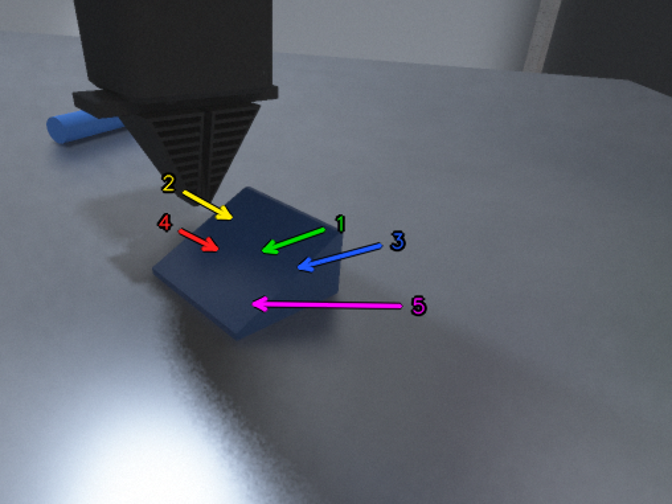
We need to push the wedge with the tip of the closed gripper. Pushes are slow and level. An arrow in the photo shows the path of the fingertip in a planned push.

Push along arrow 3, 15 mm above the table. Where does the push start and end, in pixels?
From (379, 245) to (300, 267)

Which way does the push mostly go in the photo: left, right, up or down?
left

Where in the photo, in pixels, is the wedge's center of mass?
(257, 258)

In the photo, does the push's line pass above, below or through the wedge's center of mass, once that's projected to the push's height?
Below it

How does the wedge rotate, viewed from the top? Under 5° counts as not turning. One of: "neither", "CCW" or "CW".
CW
